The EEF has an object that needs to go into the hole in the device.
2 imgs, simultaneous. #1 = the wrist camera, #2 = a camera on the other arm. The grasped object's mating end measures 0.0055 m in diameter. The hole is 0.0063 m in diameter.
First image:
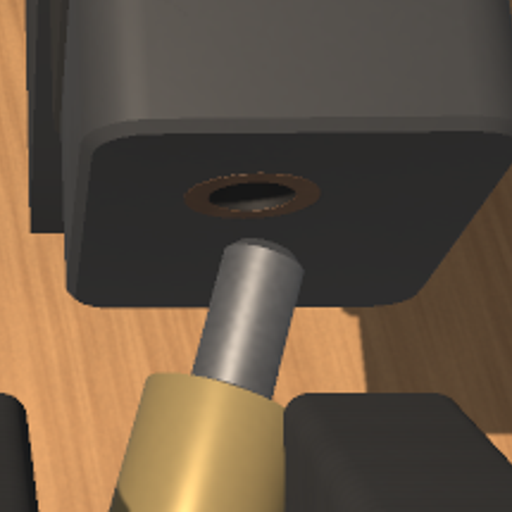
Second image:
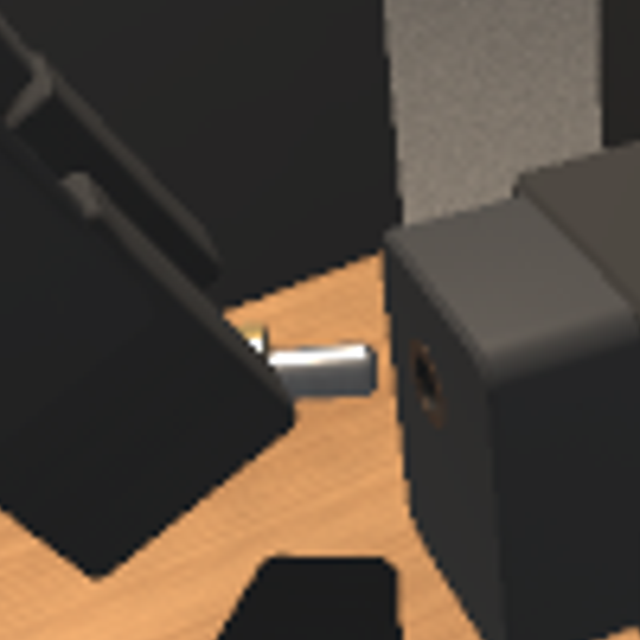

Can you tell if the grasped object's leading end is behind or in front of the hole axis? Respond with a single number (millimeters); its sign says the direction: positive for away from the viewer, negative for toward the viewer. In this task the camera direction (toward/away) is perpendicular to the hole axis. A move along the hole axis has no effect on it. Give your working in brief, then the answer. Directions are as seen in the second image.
The second image: tip at (376, 367), hole at (427, 383)
The first image: tip at (266, 250), hole at (251, 196)
Let g be the gap along the axis, d the offset away from the second image's camera, and s the offset downward in the second image
s ≈ -3.0 mm
In the second image it looks 4.4 mm out along the axis: 0.97 g + 0.25 d = 4.4
In the first image it looks 0.7 mm across the axis (right is positive): -0.87 d + 0.49 s = 0.7
Solving: g = 5.2 mm, d = -2.5 mm
Answer: -2.5
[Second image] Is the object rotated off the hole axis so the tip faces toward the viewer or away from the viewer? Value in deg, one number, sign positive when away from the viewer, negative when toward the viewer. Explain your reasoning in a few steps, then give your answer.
If it were straight, the object would be seen about 77° from end-on
It's seen about 92° from end-on
Its back end leans 92 - 77 = 15° away from the viewer, so its tip points toward the viewer
Answer: -15
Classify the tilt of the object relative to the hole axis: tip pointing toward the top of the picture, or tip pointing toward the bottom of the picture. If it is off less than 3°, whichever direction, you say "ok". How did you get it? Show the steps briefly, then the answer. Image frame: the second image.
Tip at (376, 367)
10 mm back along its center line: (278, 375)
If it were straight, that would be at (282, 394)
The difference has a component of 19.3 px toward the top of the picture
At about 9.97 px/mm, that's 19.3 / 9.97 = 1.9 mm
Its back end leans asin(1.9 / 10) = 11° that way, so its tip points toward the bottom of the picture
Answer: Down
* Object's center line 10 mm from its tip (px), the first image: (230, 390)
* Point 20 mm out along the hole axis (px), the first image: (276, 486)
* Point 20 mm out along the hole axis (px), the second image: (242, 437)
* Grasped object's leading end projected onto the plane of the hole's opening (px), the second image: (424, 353)
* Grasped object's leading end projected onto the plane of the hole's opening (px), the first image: (260, 177)
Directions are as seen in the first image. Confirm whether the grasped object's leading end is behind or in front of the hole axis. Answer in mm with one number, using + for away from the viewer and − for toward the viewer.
-3.9
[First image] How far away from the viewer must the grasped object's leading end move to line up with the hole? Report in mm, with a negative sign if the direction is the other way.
3.9
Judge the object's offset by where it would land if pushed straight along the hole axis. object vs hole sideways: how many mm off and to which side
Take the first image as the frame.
0.7 mm, right
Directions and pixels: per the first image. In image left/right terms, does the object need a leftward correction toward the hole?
Yes
